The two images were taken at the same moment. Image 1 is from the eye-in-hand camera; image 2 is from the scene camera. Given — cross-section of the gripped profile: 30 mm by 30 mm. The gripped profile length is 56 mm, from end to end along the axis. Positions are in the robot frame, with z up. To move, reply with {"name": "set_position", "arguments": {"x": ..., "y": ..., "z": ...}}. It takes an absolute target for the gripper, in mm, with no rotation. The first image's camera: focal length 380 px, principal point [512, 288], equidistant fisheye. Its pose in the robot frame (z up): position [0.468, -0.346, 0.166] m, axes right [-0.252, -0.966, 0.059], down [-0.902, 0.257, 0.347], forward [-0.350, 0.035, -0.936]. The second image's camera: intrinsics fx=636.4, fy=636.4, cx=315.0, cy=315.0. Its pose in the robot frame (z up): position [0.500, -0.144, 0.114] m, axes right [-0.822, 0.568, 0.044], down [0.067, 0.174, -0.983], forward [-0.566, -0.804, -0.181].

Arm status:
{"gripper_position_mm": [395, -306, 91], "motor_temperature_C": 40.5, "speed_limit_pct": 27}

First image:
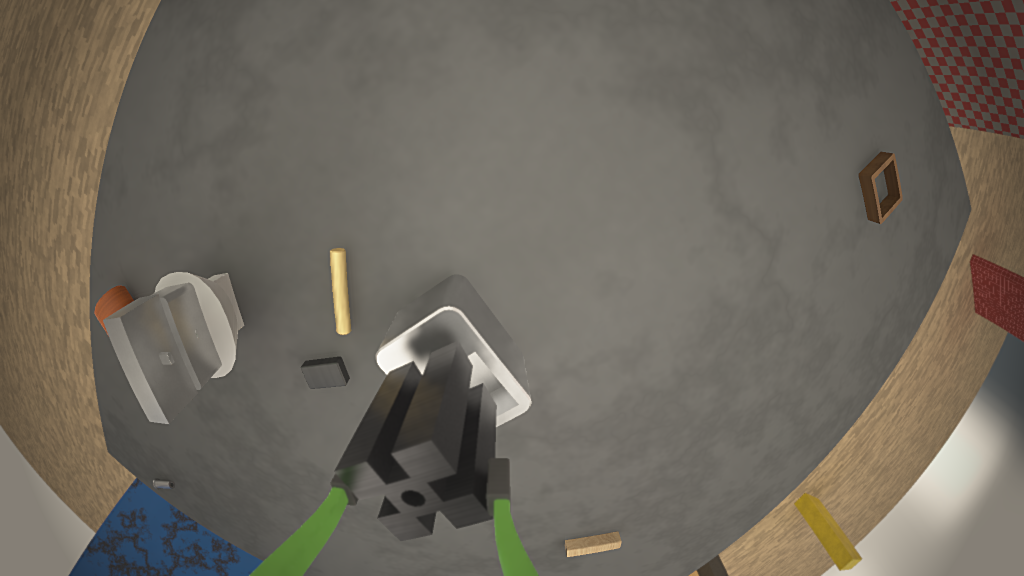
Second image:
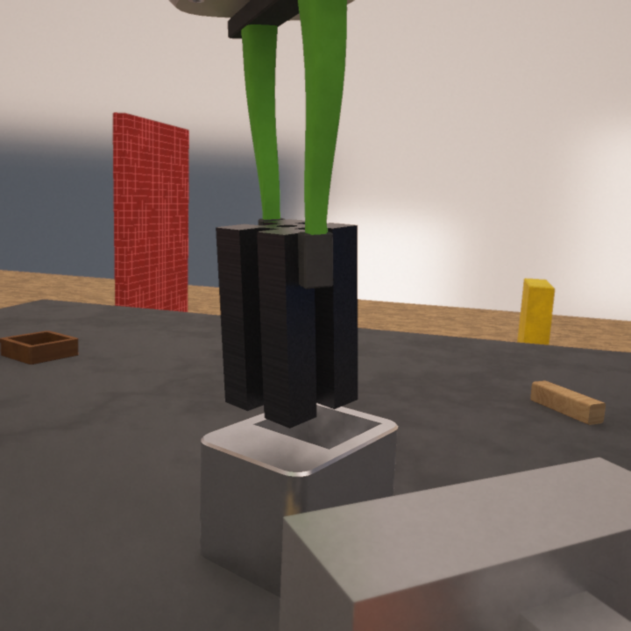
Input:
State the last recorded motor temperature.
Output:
40.5 C

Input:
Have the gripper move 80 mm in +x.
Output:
{"name": "set_position", "arguments": {"x": 475, "y": -306, "z": 91}}
